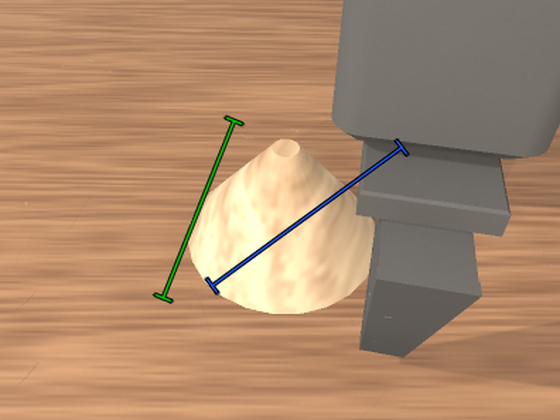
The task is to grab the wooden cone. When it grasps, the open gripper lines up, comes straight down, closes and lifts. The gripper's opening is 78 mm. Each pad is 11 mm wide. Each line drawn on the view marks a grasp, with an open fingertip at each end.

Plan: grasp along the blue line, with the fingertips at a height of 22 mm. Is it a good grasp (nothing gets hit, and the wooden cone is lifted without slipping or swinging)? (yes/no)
no
